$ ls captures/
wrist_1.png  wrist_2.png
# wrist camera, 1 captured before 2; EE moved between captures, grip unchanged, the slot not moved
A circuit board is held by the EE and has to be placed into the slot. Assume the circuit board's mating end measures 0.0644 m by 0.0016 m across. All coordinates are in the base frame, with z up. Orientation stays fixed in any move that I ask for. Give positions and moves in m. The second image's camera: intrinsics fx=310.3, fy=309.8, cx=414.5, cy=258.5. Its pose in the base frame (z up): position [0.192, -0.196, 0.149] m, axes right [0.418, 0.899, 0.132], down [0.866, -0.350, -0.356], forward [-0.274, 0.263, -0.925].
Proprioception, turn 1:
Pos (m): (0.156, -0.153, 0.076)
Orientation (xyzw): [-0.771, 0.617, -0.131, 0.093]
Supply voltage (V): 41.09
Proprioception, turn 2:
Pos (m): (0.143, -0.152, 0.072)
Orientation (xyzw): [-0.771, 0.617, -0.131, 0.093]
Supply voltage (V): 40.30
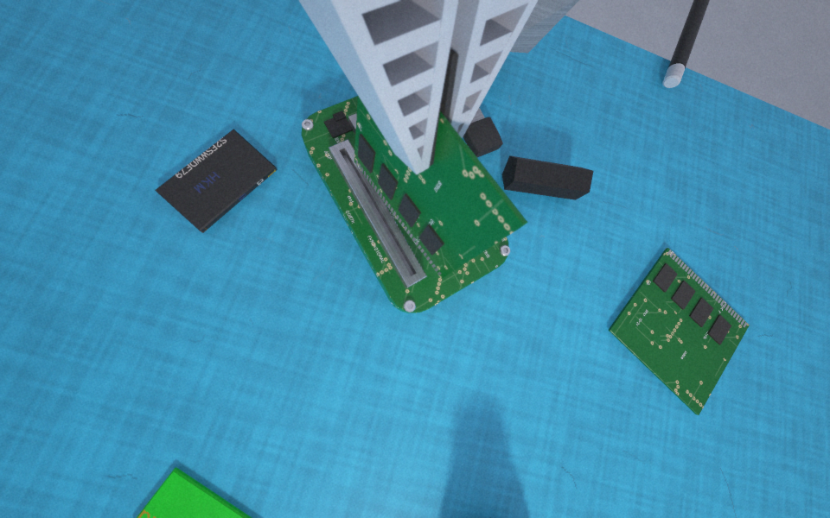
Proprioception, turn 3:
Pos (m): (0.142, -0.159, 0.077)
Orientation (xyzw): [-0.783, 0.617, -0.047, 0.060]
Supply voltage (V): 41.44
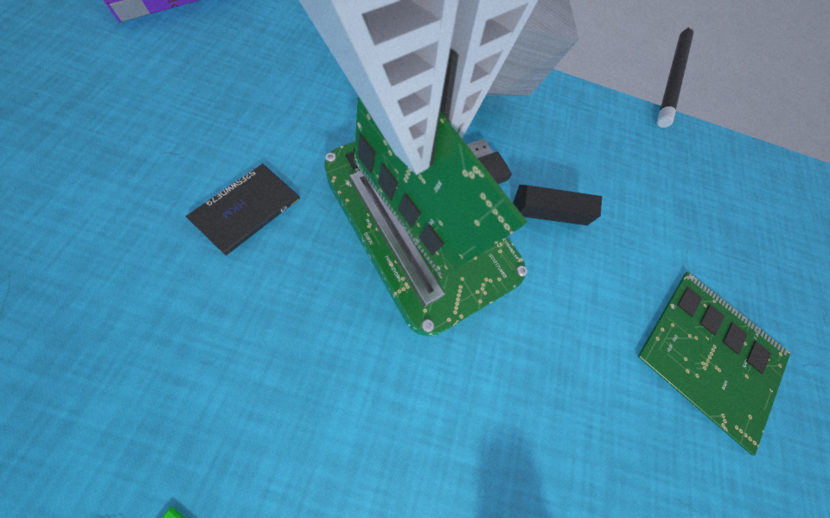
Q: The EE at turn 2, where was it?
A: (0.143, -0.152, 0.072)
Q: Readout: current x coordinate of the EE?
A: 0.142
